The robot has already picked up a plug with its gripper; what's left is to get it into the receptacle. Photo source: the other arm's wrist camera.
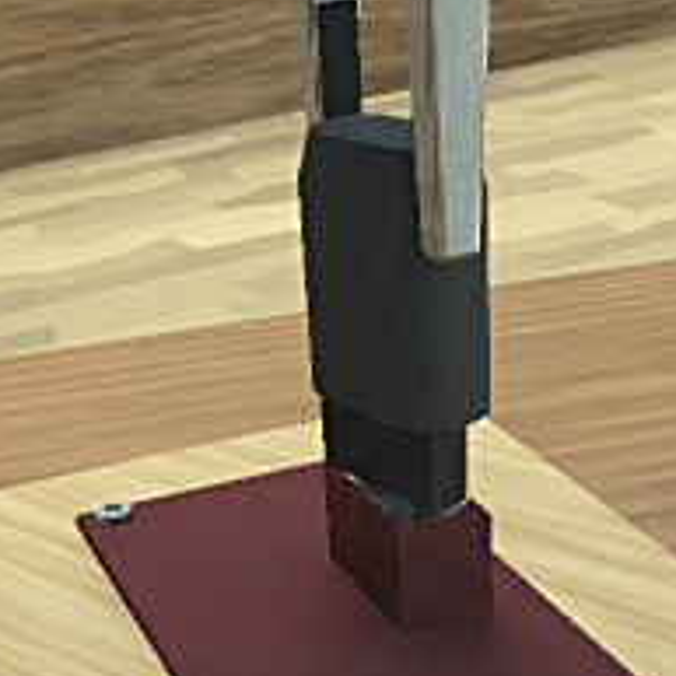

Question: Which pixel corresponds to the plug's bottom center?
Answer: (403, 479)
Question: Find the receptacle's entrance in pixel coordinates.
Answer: (403, 485)
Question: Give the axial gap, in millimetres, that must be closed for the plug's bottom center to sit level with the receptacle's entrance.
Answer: 2.1 mm
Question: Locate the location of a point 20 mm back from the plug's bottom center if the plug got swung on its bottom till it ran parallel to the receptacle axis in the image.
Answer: (396, 336)
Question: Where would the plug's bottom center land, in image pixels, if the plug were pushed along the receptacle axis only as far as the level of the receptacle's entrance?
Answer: (403, 493)
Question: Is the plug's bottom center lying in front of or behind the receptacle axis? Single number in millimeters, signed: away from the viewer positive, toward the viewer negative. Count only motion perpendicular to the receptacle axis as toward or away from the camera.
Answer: -2.8
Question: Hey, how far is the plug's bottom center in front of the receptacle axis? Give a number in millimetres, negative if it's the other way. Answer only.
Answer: 2.8
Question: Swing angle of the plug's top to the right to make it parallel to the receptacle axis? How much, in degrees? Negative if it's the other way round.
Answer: 0
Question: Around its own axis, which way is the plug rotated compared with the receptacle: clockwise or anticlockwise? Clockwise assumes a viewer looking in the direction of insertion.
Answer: anticlockwise
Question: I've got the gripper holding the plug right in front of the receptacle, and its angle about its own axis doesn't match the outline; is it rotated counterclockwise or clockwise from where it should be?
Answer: It's rotated 16° counterclockwise from where it should be.
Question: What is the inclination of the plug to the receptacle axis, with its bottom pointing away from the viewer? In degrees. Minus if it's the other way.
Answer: 0
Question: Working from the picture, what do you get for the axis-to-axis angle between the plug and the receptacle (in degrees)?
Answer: 0
